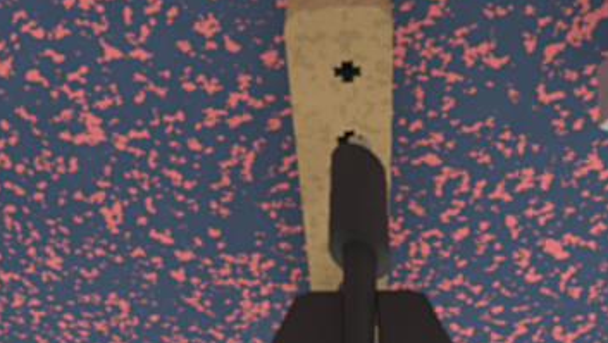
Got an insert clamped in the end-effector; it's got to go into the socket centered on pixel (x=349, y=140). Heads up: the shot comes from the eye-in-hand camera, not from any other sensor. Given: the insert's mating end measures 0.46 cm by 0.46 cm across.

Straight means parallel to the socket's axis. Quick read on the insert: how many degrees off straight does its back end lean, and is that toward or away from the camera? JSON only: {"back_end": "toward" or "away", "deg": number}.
{"back_end": "toward", "deg": 2}

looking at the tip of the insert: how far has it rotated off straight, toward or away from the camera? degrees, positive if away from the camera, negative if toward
+2°

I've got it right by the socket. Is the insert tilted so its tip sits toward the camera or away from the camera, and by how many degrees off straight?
Tip away from the camera, 2°

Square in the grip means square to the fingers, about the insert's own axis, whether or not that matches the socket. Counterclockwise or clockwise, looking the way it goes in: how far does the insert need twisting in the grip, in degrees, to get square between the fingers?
clockwise, 28 degrees

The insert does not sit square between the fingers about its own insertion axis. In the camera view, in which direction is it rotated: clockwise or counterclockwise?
Counterclockwise

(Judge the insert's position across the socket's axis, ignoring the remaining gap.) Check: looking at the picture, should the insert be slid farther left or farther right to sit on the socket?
Farther left

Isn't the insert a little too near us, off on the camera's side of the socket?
Yes

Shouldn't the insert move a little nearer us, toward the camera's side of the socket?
No

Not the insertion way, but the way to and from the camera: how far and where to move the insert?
7.8 mm farther from the camera

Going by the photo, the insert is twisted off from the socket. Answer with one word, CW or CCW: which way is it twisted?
CCW
